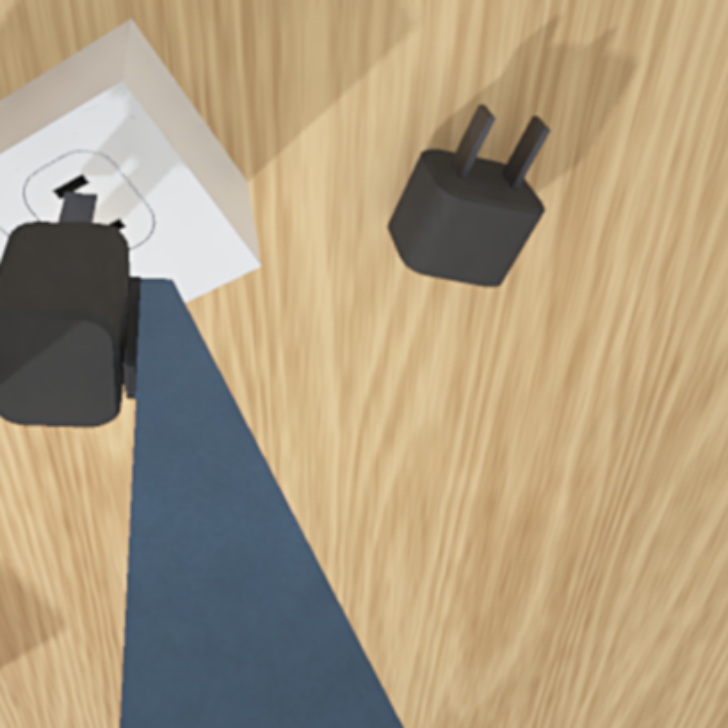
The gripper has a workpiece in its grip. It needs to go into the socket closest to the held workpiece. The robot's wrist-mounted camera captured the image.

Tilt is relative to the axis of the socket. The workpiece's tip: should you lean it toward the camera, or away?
away
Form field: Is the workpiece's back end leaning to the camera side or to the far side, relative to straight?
The back end leans 2° to the far side.
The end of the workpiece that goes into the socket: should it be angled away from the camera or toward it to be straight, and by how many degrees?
Away from the camera, 2°
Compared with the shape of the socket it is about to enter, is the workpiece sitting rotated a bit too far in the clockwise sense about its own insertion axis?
Yes
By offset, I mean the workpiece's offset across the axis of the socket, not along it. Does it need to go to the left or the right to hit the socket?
right
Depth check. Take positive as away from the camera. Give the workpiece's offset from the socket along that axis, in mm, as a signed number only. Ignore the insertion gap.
+1.4
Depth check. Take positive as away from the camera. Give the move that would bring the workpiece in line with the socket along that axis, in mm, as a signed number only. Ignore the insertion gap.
-1.4
